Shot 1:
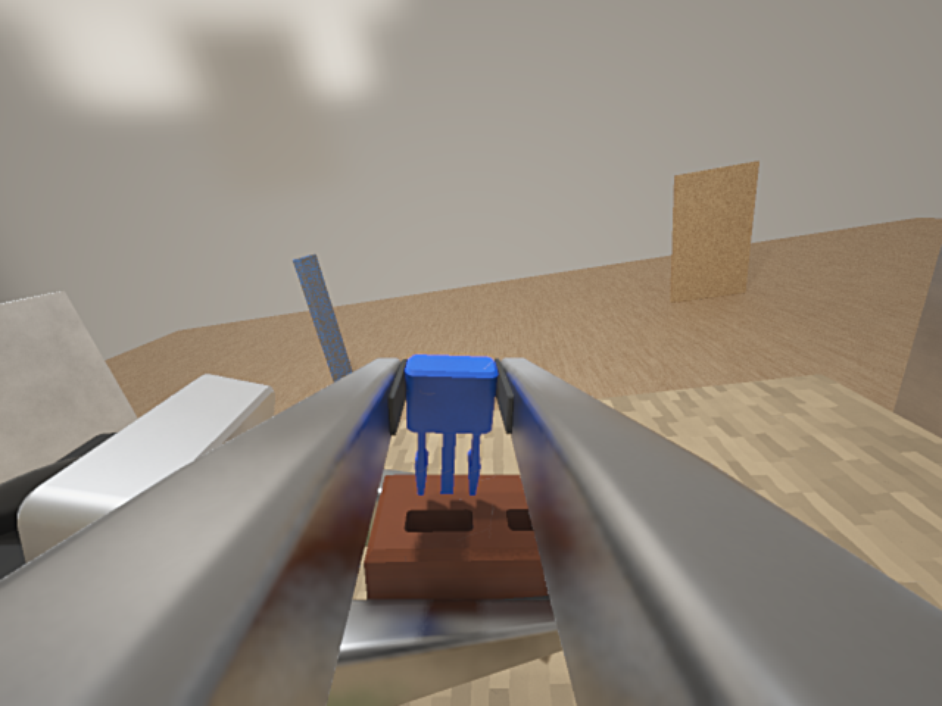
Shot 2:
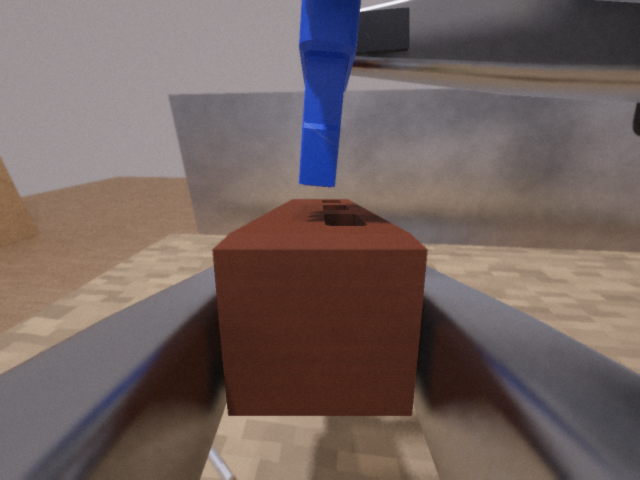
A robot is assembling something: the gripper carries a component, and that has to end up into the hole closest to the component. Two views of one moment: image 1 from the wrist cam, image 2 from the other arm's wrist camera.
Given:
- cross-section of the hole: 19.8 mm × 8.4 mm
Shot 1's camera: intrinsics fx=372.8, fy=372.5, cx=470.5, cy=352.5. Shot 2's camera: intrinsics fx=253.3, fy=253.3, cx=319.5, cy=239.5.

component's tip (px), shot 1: x=446, y=485
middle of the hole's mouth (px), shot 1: x=439, y=520
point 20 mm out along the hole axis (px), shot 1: x=439, y=464
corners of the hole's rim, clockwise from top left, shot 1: x=406, y=509, x=472, y=509, x=474, y=531, x=403, y=532
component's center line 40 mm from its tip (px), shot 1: x=452, y=368
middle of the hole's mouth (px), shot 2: x=342, y=218
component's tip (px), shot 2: x=317, y=185
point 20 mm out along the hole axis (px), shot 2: x=344, y=125
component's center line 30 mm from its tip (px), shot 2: x=328, y=39
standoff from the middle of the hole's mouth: 7.4 mm
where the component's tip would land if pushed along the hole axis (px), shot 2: x=317, y=217
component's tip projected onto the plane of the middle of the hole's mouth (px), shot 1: x=446, y=505

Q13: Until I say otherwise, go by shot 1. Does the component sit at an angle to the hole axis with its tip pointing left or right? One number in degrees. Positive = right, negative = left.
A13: -1

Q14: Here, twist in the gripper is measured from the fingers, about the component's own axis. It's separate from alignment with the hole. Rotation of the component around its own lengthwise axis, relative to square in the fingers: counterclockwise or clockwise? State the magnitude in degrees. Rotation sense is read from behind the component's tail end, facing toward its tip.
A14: 0°

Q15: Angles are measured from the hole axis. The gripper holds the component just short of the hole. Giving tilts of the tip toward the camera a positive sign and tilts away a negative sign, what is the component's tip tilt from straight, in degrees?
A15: -5°

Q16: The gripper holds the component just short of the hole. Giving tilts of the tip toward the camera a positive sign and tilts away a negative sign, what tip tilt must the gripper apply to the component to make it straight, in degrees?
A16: +5°

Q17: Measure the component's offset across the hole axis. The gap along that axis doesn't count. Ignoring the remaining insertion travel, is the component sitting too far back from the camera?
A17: Yes.
